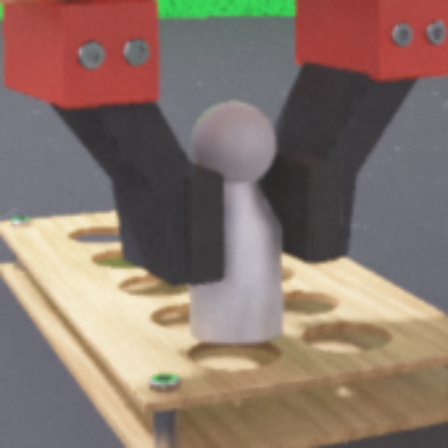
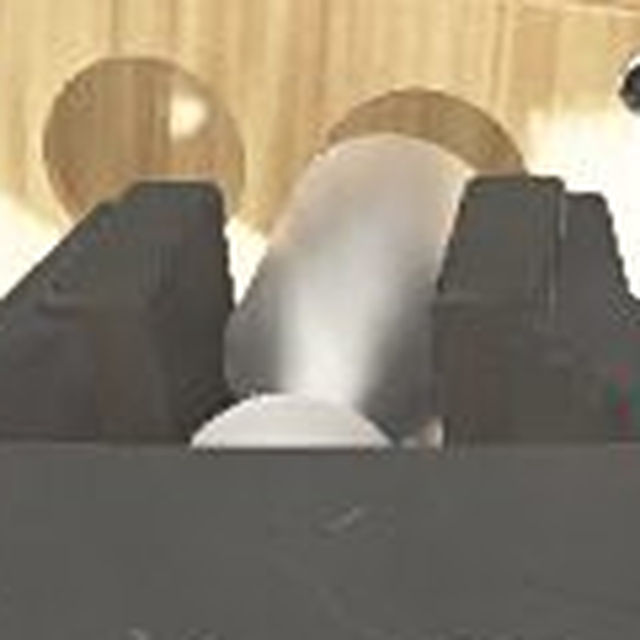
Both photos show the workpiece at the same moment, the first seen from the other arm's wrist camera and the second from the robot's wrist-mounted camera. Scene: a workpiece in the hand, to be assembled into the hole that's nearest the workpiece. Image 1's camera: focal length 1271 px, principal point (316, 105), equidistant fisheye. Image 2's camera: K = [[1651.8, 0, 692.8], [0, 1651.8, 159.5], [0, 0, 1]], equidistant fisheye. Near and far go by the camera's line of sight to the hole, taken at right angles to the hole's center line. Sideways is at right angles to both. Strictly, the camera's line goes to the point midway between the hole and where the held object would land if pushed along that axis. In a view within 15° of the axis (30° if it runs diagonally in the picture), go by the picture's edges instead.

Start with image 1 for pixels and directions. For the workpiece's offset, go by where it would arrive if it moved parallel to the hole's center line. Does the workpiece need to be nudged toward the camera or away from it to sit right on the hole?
Toward it

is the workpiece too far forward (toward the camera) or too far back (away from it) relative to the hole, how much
too far back, 2.6 mm

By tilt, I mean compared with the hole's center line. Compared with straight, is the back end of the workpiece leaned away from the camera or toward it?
Away from the camera

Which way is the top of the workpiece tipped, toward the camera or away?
away
